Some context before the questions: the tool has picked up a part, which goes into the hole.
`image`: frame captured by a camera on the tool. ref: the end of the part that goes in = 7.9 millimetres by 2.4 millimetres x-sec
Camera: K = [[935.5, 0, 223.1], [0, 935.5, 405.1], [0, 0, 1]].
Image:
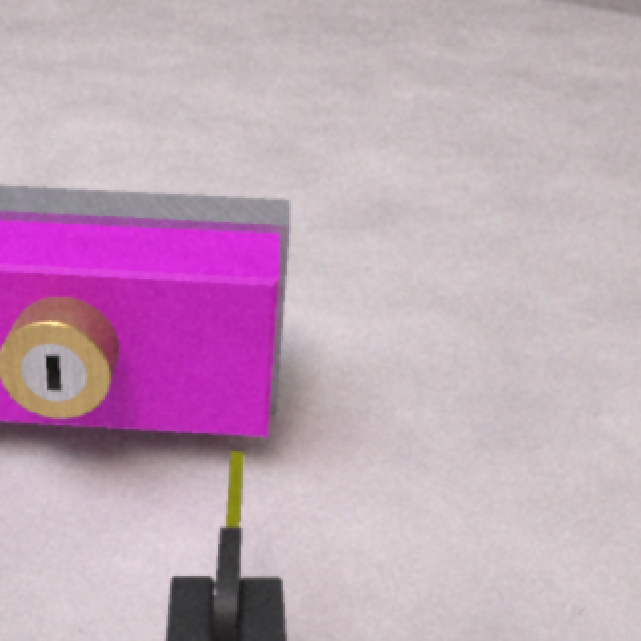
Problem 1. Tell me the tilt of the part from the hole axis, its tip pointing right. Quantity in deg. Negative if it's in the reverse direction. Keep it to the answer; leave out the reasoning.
-2

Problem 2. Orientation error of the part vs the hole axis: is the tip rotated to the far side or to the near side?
Near side
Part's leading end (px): (237, 456)
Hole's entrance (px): (53, 372)
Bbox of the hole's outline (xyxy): [44, 354, 62, 390]
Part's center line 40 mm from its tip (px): (226, 635)
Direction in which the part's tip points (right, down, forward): [0.06, -0.64, 0.76]
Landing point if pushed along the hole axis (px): (243, 380)
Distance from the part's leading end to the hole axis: 40 mm
